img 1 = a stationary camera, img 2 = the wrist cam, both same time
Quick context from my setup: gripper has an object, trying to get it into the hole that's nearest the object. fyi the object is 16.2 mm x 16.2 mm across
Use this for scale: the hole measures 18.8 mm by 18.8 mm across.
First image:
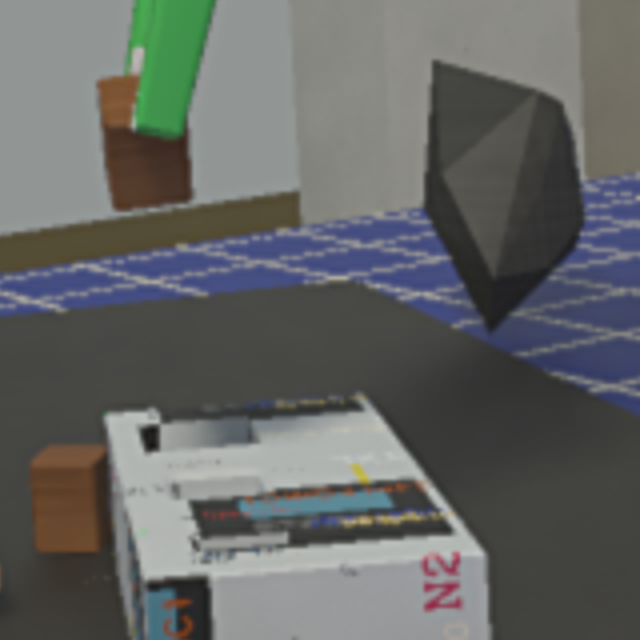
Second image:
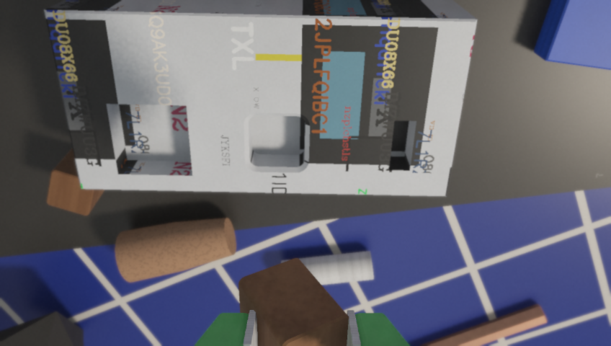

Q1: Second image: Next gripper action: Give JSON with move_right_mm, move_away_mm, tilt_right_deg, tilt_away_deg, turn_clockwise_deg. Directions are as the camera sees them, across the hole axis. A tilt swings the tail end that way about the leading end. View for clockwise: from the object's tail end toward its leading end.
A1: {"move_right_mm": -2.0, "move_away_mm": -10.0, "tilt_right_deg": -30, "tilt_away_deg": 0, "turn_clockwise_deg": 1}
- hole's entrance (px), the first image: (217, 483)
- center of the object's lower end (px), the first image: (148, 184)
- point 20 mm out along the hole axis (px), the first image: (211, 387)
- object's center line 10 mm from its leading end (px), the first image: (145, 144)
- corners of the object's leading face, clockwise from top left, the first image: (106, 166), (181, 156), (192, 203), (115, 213)
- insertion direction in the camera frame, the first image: [0.07, 0.99, 0.12]
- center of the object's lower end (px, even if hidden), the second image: (269, 291)
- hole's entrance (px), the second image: (276, 143)
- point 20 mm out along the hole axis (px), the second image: (273, 171)
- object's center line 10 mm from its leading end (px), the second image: (289, 318)
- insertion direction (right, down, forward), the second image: [0.01, -0.48, 0.87]
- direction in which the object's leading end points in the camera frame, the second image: [-0.50, -0.47, 0.73]
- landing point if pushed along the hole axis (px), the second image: (280, 170)
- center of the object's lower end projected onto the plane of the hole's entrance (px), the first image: (168, 489)
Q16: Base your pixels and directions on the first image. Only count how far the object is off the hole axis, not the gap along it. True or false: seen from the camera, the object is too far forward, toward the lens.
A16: True
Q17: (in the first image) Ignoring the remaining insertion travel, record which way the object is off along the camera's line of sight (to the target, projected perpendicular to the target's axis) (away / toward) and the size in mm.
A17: Toward, 2 mm
